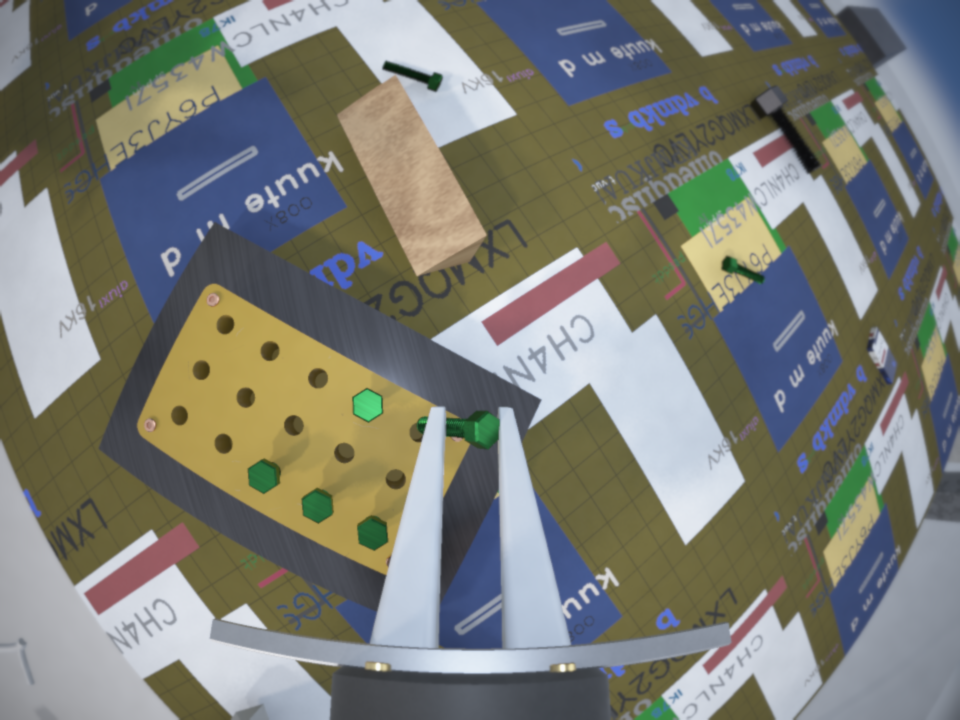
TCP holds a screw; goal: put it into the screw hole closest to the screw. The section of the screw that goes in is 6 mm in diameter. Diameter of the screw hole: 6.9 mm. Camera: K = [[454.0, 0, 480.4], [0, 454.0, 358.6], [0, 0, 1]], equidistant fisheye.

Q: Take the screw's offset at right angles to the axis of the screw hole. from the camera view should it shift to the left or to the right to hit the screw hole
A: to the left
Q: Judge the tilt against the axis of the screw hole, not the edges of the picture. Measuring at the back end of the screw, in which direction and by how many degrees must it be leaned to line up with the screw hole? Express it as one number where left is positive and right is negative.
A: +29°
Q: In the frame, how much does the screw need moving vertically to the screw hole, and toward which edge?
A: 3 mm, toward the bottom edge
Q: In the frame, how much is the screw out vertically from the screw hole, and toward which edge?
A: 3 mm, toward the top edge
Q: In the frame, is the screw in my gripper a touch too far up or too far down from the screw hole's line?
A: up
